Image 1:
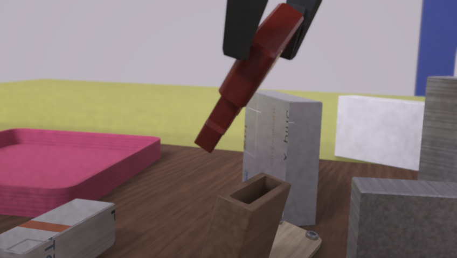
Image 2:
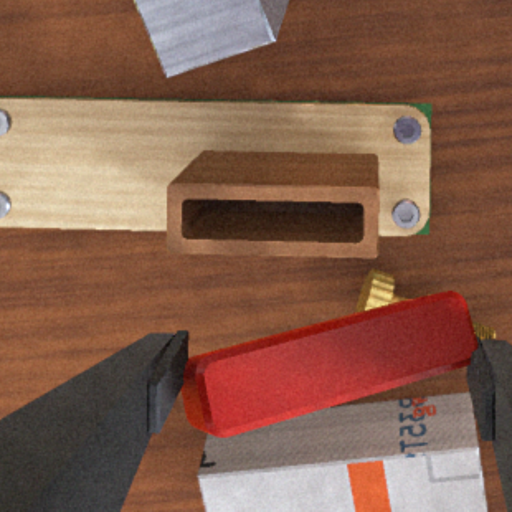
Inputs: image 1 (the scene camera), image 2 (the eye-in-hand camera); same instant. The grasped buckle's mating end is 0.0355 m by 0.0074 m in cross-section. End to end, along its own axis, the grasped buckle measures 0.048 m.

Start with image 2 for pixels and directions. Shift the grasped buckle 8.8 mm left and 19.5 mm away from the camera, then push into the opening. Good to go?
Not yet. That move goes the wrong way. Swing the grasped buckle's rear end 9° left and 26° away from the camera, pivoting on its leading end. Roll it 13° clockwise, as seen from its rear end. Move the grasped buckle 8.8 mm left and 19.5 mm toward the camera. Then push it straight in.

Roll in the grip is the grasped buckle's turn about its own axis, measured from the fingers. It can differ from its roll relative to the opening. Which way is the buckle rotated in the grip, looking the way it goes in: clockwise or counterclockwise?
counterclockwise

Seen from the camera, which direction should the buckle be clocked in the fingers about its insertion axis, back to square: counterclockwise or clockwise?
clockwise
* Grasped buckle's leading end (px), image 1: (218, 126)
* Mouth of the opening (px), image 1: (257, 188)
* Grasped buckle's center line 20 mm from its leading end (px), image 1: (241, 88)
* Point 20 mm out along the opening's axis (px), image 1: (272, 139)
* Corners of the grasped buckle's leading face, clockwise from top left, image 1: (224, 102), (240, 112), (210, 153), (193, 142)
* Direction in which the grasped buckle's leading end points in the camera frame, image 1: [-0.43, 0.68, 0.60]
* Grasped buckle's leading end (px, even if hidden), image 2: (275, 363)
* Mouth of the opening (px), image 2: (272, 220)
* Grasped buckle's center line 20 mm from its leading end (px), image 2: (299, 362)
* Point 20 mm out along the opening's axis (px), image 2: (260, 248)
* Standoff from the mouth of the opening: 18.1 mm
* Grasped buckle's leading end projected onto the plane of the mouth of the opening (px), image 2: (284, 327)
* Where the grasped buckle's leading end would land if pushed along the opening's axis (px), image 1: (206, 170)

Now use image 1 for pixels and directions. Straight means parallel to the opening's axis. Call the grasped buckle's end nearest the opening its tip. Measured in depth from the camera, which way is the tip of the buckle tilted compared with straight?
Away from the camera
